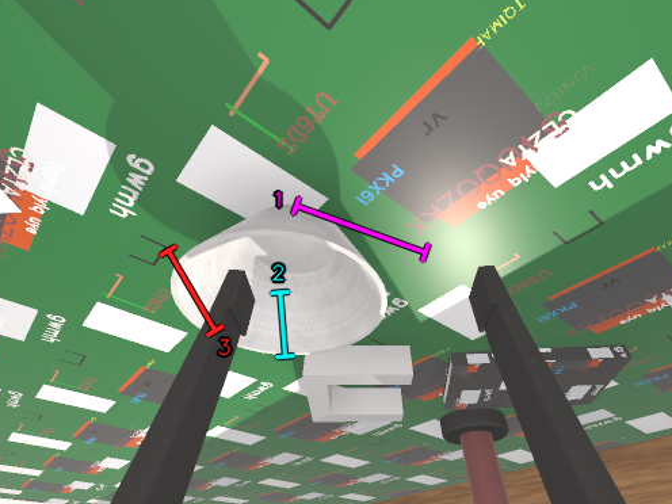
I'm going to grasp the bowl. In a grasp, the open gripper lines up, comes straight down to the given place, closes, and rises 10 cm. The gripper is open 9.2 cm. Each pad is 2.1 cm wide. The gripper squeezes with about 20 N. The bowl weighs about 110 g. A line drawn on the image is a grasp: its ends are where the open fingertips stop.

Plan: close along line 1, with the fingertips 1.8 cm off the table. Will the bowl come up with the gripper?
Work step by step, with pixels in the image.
Open fingertips: [296, 205] and [425, 252]
Way in: a finger hits the bowl at [292, 237].
Answer: No
